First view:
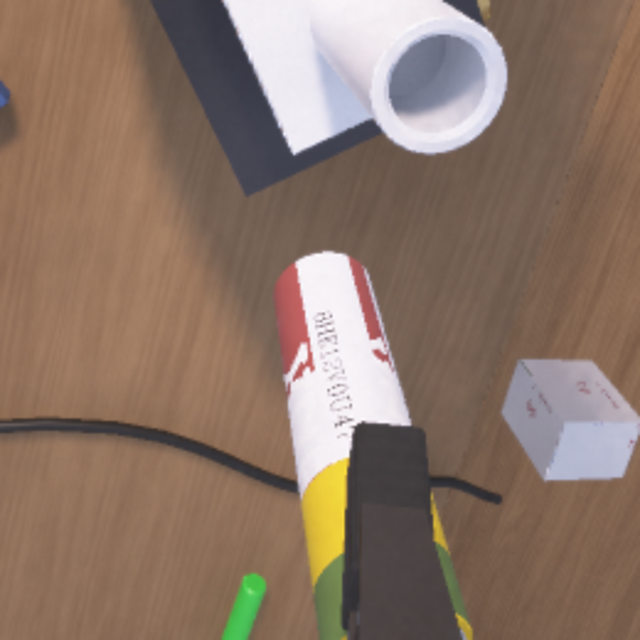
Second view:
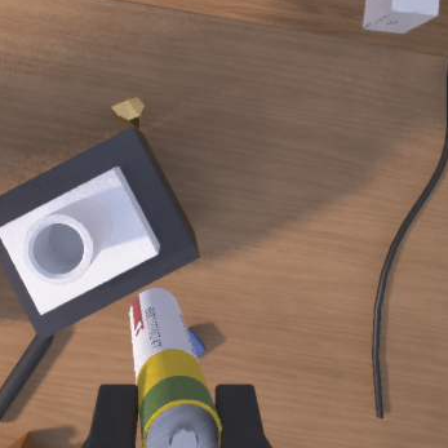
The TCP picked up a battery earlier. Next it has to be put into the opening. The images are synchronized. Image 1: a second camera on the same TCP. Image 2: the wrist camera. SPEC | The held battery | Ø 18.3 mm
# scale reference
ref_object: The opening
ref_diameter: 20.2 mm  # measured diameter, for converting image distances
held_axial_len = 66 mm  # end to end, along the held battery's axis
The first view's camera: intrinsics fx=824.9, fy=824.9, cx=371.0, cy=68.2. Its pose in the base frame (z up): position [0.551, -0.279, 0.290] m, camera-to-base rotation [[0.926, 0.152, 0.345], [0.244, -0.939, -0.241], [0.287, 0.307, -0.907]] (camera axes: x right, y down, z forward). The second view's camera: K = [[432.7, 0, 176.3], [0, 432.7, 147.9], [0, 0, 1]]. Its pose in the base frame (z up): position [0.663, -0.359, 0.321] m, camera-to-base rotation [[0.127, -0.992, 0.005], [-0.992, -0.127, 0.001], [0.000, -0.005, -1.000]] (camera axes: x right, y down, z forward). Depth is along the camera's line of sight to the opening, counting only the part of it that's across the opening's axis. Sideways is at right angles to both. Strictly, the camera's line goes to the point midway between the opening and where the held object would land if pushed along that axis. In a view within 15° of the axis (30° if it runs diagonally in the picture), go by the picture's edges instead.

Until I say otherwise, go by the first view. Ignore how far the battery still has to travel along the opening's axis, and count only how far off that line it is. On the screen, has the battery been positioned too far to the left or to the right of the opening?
It has been positioned too far to the left.
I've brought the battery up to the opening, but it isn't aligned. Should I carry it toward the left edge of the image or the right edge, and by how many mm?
The right edge, 40.3 mm
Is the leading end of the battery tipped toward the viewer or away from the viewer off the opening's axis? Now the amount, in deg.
Toward, 4°
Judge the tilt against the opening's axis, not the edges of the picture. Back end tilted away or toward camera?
away
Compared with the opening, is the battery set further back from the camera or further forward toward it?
Further back
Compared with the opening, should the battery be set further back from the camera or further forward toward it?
Further forward
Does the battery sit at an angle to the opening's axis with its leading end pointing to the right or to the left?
Right
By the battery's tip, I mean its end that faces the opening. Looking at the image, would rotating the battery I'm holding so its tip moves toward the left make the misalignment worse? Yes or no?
No
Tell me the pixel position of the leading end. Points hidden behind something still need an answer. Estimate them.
[322, 290]
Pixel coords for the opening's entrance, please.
[441, 87]
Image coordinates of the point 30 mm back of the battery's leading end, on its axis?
[349, 420]
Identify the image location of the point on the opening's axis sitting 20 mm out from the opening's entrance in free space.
[484, 125]
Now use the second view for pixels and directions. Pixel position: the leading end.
[154, 311]
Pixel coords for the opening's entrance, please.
[57, 249]
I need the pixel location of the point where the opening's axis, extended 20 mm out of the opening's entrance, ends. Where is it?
[41, 263]
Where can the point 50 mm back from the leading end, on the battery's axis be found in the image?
[173, 397]
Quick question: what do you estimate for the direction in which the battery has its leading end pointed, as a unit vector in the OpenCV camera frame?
[-0.15, -0.07, 0.99]
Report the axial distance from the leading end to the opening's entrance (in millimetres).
7.8 mm
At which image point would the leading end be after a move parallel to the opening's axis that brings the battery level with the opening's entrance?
[155, 304]
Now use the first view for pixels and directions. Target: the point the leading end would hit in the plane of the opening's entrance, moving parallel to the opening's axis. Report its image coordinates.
[312, 268]
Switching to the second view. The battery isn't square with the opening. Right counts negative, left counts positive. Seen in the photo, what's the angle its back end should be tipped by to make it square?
10°
